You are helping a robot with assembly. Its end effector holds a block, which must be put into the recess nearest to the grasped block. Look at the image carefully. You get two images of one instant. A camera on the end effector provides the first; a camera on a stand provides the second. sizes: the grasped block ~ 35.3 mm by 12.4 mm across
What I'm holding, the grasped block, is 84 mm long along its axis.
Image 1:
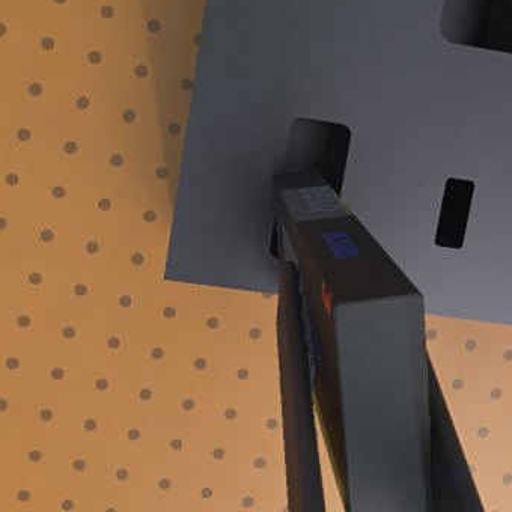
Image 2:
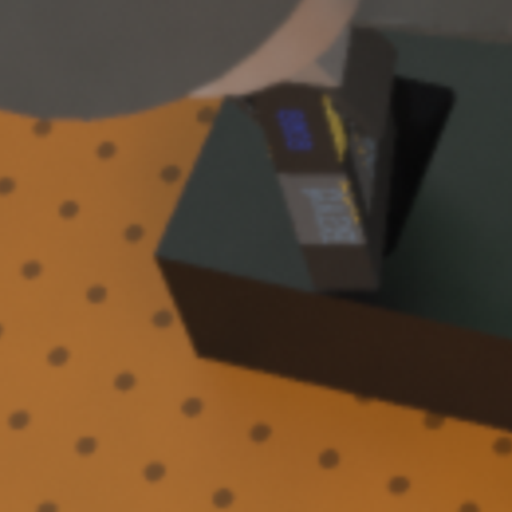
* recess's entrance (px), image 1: (310, 191)
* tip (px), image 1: (299, 235)
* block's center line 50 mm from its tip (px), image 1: (336, 313)
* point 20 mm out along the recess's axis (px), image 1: (320, 208)
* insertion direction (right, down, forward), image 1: [-0.09, -0.11, 0.99]
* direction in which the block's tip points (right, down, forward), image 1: [-0.12, -0.15, 0.98]
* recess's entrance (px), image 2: (384, 164)
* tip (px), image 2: (355, 207)
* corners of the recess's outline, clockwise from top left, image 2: (378, 71), (460, 89), (390, 261), (306, 241)
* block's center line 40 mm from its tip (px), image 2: (324, 102)
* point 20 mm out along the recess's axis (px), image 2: (367, 108)
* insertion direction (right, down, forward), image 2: [0.03, 0.54, 0.84]
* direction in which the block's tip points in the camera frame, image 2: [0.00, 0.50, 0.86]
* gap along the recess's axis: 3 mm
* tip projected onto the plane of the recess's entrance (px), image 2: (357, 213)
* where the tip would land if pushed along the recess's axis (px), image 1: (298, 232)

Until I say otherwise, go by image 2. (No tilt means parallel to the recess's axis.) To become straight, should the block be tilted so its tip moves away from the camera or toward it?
It should be tilted so its tip moves toward the camera.

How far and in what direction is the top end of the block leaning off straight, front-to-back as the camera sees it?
3° toward the camera

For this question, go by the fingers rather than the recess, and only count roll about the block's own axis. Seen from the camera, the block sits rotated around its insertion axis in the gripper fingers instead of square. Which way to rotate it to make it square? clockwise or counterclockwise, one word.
clockwise

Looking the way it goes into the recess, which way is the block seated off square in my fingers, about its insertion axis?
Counterclockwise

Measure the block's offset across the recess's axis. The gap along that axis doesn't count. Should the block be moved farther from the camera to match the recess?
Yes

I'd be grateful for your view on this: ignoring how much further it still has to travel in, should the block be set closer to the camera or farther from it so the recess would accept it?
farther

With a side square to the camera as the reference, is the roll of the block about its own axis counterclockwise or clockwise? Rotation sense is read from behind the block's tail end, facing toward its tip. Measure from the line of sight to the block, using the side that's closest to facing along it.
clockwise

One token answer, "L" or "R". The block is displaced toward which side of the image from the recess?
L

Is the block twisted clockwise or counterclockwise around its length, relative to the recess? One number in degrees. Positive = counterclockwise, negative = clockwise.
14

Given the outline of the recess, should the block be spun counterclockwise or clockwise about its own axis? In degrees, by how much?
clockwise, 14°

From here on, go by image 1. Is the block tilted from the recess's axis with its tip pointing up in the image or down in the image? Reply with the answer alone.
up

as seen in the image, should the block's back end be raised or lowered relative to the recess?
it should be raised.
